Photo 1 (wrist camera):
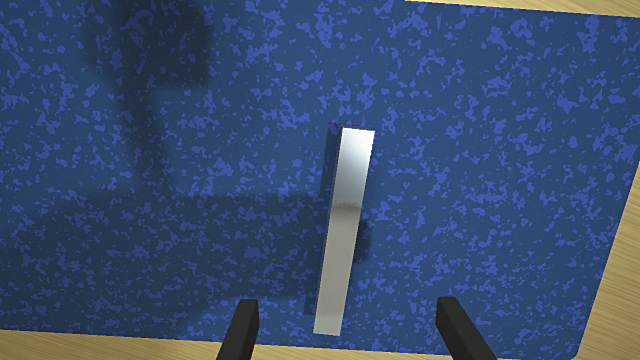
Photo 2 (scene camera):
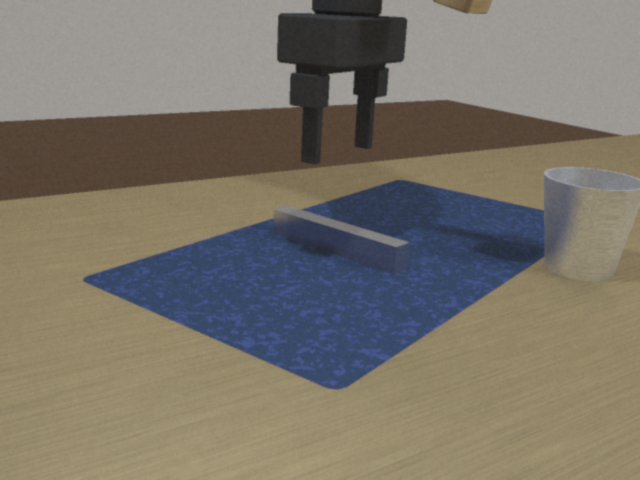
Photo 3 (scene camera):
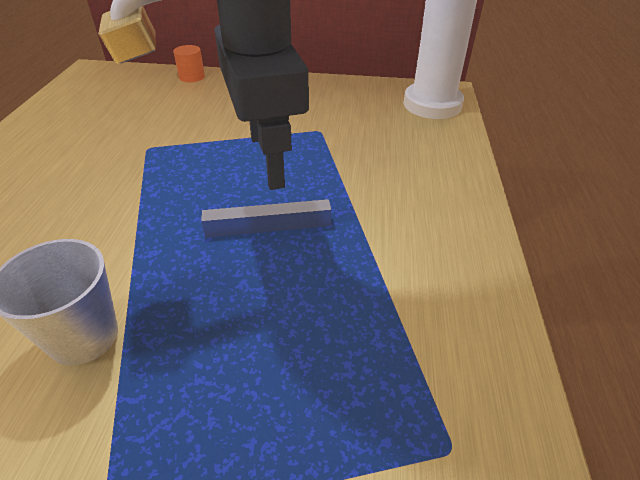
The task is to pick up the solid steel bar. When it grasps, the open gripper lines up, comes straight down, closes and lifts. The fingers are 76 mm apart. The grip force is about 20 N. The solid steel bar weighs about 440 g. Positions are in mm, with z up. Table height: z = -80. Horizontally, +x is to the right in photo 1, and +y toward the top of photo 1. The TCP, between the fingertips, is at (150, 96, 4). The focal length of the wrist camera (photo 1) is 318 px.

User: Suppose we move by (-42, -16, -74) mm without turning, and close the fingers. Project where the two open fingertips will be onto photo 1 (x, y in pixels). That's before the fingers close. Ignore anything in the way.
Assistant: (218, 260) and (332, 259)

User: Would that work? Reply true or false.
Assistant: false

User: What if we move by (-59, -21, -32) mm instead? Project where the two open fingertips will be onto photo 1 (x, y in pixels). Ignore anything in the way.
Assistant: (163, 307) and (302, 305)

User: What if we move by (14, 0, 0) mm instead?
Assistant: (292, 311) and (468, 309)
